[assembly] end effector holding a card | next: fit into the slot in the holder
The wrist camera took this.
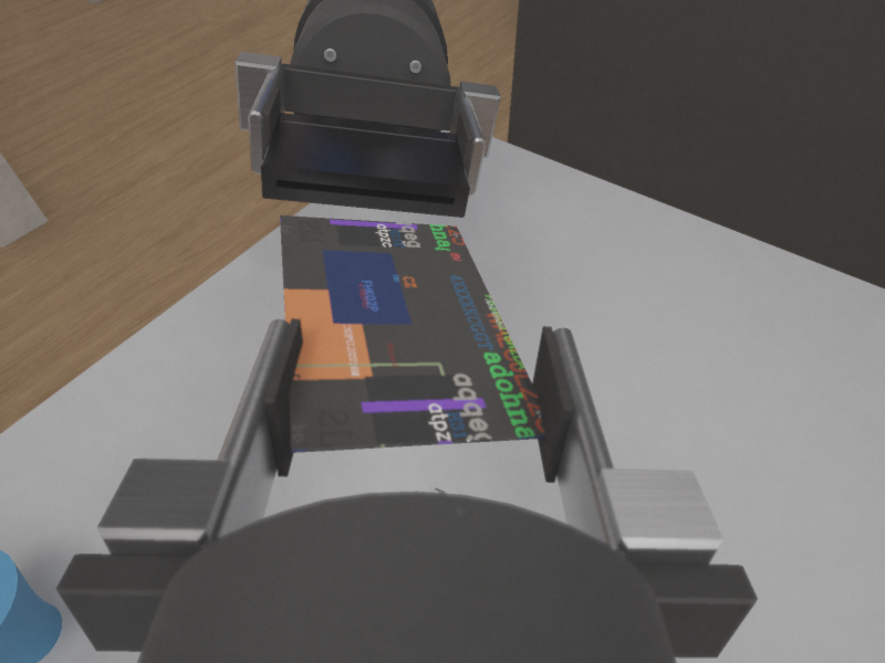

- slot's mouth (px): [367, 192]
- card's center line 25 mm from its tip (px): [385, 268]
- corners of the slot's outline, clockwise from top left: [276, 179], [454, 198], [453, 204], [276, 186]
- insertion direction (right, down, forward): [-0.08, -0.64, 0.76]
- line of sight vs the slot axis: 27°
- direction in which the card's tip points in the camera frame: [-0.23, -0.64, 0.73]
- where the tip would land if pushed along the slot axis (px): [372, 204]
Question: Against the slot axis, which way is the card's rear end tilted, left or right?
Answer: right
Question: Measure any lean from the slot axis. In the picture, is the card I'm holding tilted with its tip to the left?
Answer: Yes
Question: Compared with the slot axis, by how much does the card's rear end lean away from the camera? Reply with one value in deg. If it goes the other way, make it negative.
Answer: 0
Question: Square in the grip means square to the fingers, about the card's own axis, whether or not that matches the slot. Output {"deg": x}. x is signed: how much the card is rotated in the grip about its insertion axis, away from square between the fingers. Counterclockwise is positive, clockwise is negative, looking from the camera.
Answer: {"deg": -9}
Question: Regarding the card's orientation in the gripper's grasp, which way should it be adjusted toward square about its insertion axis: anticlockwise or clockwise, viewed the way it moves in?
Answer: Anticlockwise
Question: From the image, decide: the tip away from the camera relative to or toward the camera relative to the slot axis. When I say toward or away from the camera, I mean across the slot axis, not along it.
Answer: away
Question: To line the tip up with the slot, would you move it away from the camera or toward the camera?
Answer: toward
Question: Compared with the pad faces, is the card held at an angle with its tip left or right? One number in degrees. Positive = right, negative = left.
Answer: -13
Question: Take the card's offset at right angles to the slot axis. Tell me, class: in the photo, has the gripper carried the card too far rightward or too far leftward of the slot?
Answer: It has carried it too far rightward.
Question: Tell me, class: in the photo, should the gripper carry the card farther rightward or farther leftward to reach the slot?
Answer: It should carry it farther leftward.
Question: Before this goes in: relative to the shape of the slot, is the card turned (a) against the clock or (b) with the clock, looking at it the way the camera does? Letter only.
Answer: b
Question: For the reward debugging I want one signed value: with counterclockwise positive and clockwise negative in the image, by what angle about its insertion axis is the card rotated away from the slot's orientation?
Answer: -3°
